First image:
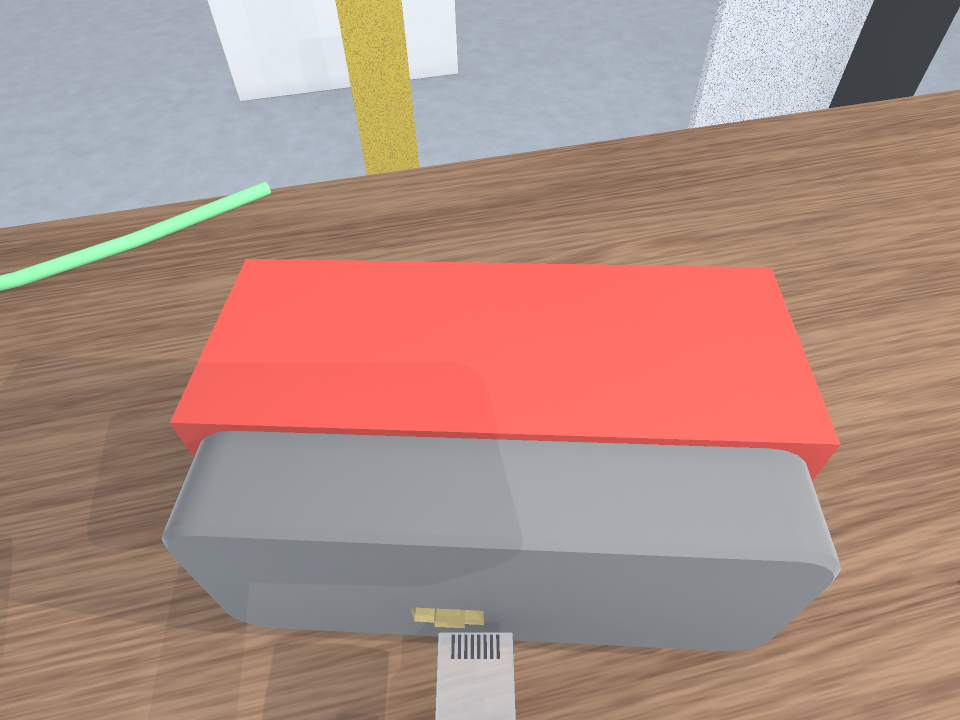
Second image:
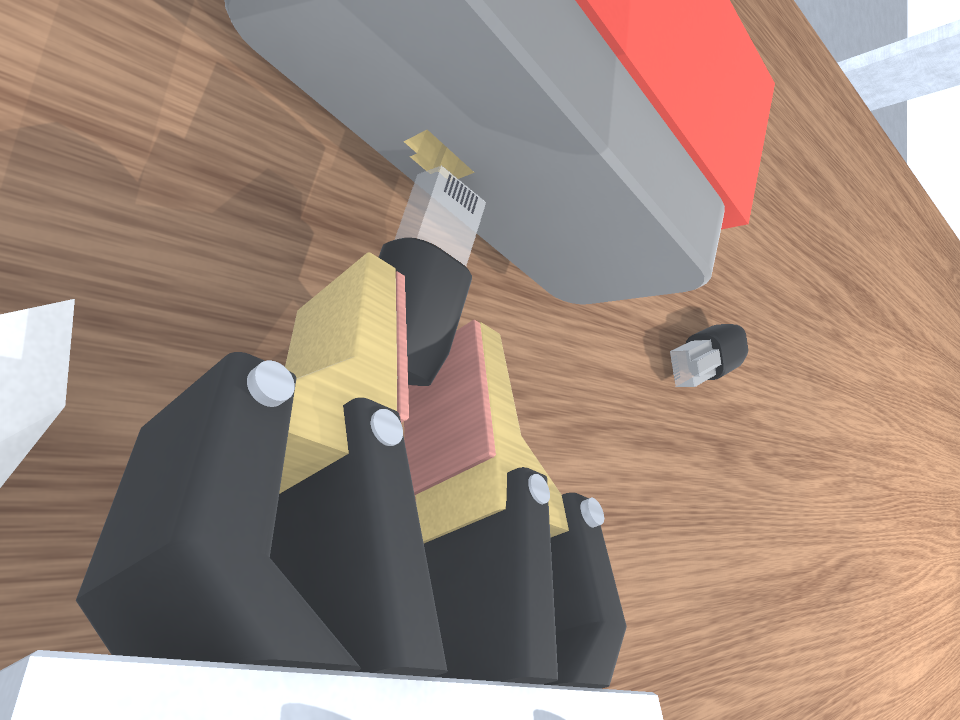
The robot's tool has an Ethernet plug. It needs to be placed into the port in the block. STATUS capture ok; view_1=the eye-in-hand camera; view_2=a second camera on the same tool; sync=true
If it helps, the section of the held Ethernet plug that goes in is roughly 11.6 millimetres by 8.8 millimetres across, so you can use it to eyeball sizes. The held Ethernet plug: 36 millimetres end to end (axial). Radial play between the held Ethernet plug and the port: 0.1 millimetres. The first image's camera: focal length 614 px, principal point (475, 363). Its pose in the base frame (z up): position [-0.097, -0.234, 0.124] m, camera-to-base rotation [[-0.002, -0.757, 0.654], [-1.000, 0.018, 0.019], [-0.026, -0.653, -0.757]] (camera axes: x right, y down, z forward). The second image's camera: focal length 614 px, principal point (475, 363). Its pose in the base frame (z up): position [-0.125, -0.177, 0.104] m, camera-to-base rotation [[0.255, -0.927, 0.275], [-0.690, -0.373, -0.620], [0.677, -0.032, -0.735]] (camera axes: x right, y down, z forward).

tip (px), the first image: (475, 637)
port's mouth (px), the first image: (447, 616)
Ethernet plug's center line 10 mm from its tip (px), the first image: (475, 707)
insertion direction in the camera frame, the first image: [0.06, -0.76, 0.65]
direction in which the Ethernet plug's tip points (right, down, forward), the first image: [0.00, -0.77, 0.64]
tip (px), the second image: (452, 187)
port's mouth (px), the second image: (439, 157)
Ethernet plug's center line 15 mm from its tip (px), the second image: (428, 260)
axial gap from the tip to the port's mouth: 3.1 mm
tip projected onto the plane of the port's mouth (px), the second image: (457, 173)
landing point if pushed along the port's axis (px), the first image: (476, 617)
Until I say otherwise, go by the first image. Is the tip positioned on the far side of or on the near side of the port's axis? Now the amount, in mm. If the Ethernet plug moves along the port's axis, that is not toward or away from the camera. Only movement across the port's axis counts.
near side, 0.3 mm
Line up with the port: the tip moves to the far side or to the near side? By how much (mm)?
far side, 0.3 mm
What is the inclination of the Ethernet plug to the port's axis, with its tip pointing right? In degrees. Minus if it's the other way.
-3
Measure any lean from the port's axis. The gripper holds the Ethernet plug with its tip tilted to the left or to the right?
The tip is tilted to the left.
